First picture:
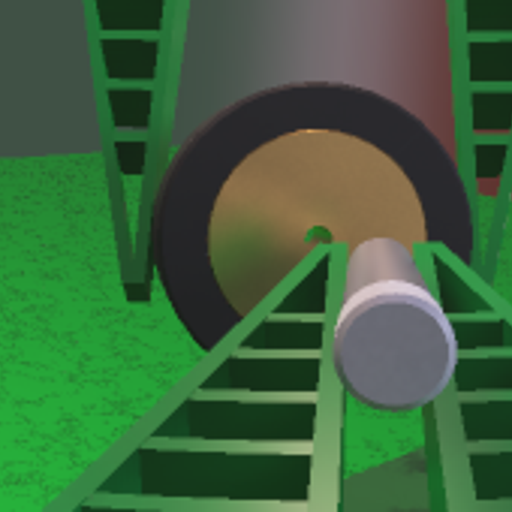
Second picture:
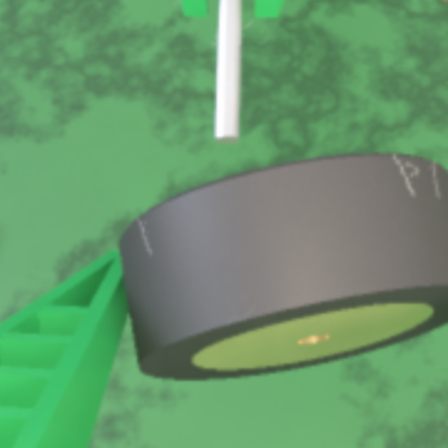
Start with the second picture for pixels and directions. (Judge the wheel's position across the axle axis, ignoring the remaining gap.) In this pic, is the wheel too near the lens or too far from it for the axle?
Too near
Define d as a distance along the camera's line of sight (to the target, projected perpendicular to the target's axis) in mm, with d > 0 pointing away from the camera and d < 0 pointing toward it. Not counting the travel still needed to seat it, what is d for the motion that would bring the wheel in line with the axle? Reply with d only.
1.5
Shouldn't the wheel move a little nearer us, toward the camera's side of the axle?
No
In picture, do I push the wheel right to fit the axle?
No
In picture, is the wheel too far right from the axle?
Yes
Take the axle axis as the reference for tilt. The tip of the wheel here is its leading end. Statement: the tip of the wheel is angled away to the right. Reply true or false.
false
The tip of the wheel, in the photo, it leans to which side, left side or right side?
left
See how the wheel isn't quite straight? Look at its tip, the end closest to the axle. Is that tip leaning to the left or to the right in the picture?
Left
